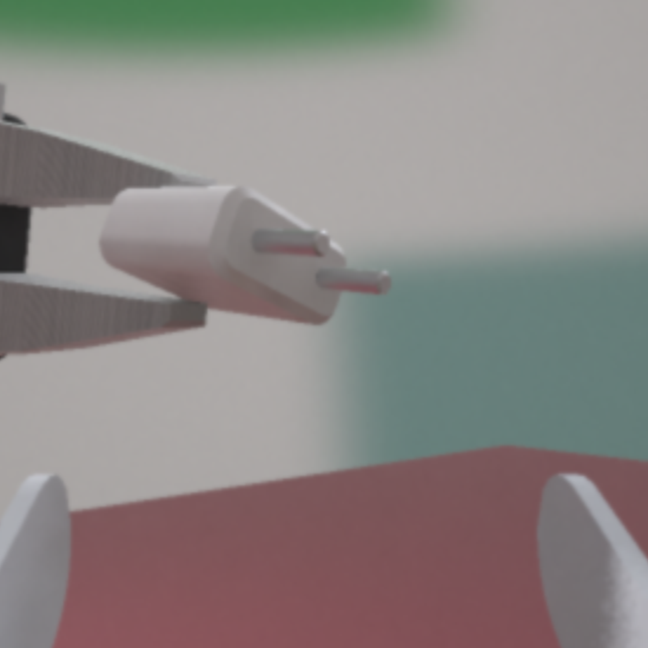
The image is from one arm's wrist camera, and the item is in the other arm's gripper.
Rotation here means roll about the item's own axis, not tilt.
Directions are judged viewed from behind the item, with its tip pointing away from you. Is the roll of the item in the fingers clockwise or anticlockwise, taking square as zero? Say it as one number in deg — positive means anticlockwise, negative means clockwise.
18
